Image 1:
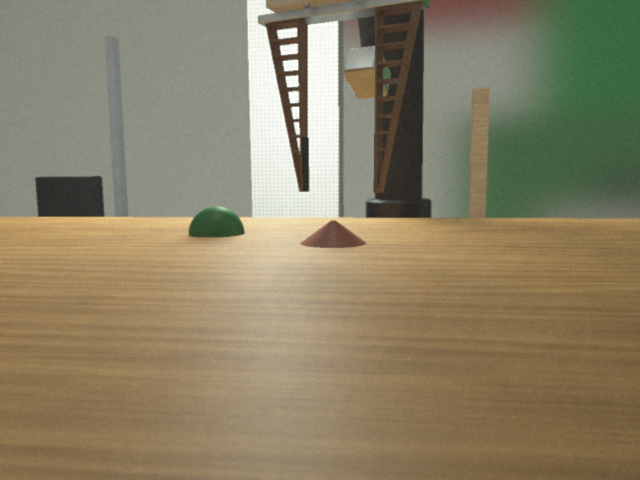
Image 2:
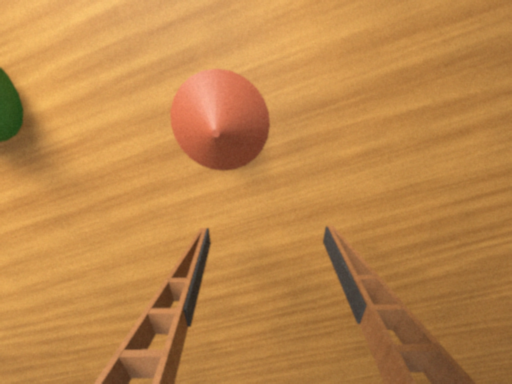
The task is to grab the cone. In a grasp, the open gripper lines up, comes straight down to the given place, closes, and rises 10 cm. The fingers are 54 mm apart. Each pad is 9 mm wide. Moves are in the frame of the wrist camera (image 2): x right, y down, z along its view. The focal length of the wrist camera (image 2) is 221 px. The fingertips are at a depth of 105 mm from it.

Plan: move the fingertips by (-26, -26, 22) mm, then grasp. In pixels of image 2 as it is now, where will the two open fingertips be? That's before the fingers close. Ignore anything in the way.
(172, 182) and (266, 181)

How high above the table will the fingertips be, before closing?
11 mm

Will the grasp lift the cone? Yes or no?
No

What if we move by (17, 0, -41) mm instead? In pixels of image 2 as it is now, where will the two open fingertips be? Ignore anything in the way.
(240, 264) and (428, 261)

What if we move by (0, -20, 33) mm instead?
(221, 193) and (307, 192)

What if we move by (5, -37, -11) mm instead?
(216, 153) and (343, 152)
